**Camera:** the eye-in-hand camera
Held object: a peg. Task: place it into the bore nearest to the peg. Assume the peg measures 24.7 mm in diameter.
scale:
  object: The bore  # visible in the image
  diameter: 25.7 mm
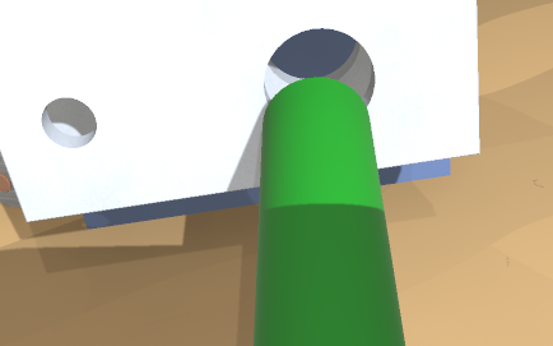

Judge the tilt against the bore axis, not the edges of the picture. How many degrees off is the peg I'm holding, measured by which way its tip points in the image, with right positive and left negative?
3°

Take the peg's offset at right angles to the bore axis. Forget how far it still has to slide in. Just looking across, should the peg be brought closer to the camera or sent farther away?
closer

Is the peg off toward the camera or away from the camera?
away from the camera

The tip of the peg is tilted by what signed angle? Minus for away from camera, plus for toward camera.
+5°

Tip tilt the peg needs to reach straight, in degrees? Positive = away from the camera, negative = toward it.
+5°

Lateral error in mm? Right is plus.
-2 mm

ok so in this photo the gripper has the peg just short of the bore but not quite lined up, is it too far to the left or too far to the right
too far to the left

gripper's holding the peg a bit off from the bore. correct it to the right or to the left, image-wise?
to the right
